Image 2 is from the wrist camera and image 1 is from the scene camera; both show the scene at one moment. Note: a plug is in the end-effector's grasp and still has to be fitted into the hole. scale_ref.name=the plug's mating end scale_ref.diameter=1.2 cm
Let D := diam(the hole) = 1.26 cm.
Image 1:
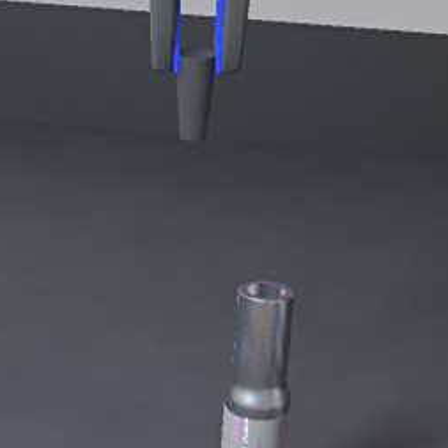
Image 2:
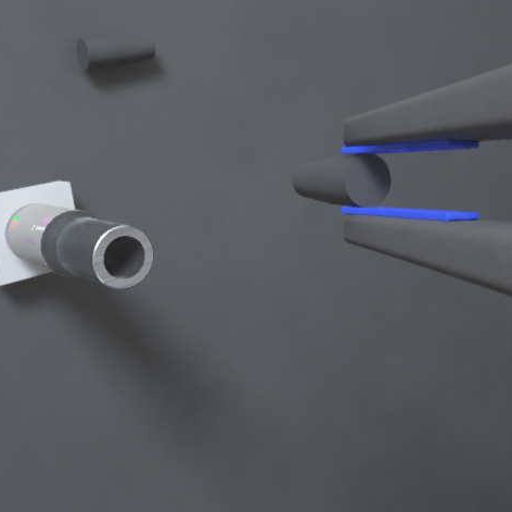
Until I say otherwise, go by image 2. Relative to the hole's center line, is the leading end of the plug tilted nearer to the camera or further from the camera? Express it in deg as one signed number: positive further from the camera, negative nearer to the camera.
9

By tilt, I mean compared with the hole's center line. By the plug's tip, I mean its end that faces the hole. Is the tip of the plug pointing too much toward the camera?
No

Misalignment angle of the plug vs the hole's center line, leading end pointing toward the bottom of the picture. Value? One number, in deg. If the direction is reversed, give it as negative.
0

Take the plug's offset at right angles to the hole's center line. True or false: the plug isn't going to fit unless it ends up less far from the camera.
True
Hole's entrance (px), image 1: (266, 290)
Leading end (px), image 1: (192, 136)
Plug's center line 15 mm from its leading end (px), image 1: (194, 95)
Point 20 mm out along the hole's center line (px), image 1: (270, 232)
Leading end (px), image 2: (307, 180)
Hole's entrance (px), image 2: (124, 257)
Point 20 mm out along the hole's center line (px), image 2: (154, 266)
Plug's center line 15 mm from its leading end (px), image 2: (335, 180)
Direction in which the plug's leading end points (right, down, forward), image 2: [-0.48, 0.00, 0.87]
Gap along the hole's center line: 44 mm
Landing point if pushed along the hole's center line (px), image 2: (223, 176)
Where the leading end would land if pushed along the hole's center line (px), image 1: (185, 255)

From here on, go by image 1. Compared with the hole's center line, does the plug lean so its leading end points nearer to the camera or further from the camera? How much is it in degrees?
9 degrees further

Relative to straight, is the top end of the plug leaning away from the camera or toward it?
It leans 9 degrees toward the camera.
